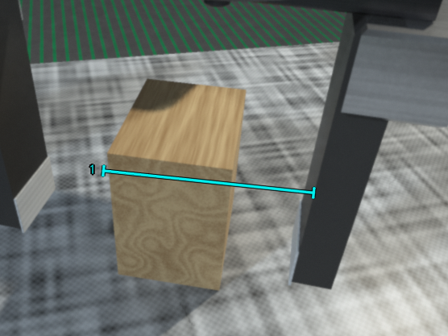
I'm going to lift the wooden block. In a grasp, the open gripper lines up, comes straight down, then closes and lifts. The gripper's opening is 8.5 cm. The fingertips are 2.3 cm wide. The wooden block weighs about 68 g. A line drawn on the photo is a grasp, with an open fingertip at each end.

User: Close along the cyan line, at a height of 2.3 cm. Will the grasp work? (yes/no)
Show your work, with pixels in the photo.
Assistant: Open fingertips: [103, 170] and [313, 192]
Way in: clear.
The fingers overlap it by 3.4 cm from their tips.
Width at the pads: 3.9 cm
Once gripped, the pads press on it head-on.
Weight: about 68 g
Center of mass: [182, 181], 0.8 cm horizontally from the middle of where it's gripped
The pads can hold that.
Answer: yes
